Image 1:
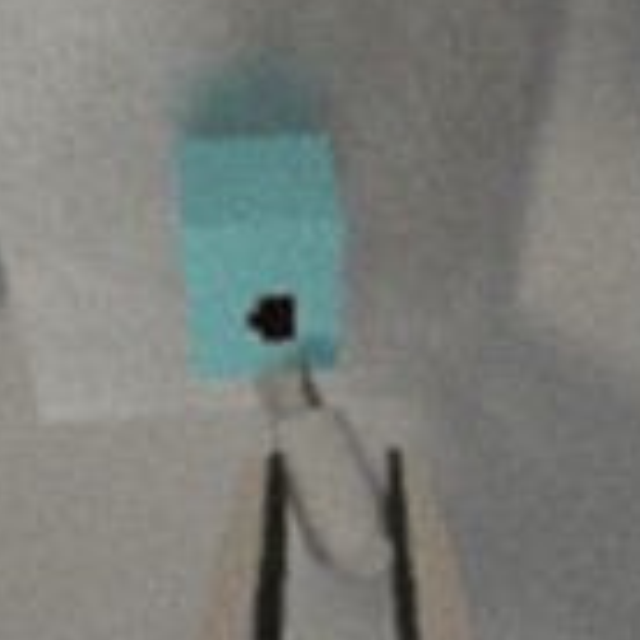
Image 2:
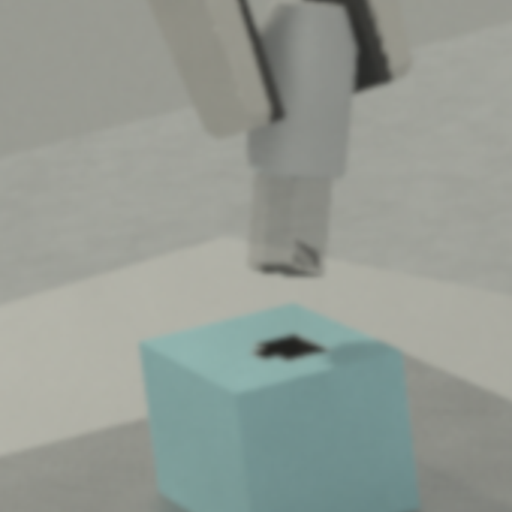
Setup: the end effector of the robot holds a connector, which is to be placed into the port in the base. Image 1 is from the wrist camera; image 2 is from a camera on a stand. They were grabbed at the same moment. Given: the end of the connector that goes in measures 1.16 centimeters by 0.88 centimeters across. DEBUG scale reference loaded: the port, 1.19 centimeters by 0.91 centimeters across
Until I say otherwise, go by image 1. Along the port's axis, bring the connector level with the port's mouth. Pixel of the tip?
[277, 327]
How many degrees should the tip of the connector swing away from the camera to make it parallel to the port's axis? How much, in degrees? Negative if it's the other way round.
+1
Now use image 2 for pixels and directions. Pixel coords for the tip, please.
[286, 270]
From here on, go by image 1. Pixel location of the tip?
[282, 376]
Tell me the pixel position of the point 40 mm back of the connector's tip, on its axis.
[361, 558]
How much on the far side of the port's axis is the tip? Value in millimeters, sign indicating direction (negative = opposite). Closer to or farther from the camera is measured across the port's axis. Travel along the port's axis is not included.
+2
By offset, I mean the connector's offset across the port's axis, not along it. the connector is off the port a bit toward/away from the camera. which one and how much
away, 2 mm
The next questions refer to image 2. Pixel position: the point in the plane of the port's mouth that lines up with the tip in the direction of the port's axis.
[296, 350]
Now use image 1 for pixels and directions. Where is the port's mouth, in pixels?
[277, 318]
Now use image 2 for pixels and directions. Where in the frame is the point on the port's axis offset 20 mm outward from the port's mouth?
[275, 221]
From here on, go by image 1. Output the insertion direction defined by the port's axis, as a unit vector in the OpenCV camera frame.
[-0.11, -0.70, 0.71]
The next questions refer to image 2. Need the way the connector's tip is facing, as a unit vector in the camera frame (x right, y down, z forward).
[-0.08, 0.99, 0.12]
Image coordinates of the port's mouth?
[291, 347]
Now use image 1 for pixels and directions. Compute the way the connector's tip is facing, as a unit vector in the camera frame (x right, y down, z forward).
[-0.33, -0.67, 0.67]
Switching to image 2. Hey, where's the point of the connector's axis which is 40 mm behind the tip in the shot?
[308, 6]
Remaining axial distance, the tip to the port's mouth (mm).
13 mm
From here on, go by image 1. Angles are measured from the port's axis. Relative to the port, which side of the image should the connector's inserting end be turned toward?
Right
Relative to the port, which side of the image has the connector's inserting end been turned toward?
Left
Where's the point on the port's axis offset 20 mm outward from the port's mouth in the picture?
[286, 399]
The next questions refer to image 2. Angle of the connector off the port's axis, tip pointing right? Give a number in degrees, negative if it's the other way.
-12
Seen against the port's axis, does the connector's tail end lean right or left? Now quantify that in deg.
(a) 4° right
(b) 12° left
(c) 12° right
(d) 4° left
c
